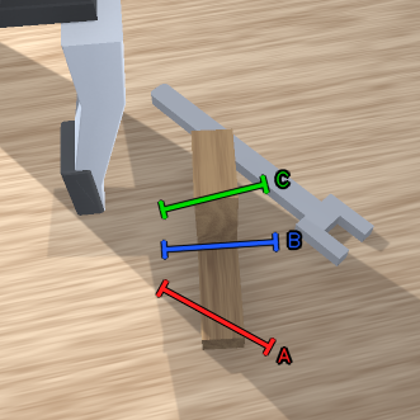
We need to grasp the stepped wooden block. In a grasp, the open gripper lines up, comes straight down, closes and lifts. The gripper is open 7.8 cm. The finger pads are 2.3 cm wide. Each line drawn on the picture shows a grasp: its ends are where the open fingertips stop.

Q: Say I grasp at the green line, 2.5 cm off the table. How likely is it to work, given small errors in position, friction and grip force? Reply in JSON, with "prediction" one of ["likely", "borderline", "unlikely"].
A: {"prediction": "likely"}
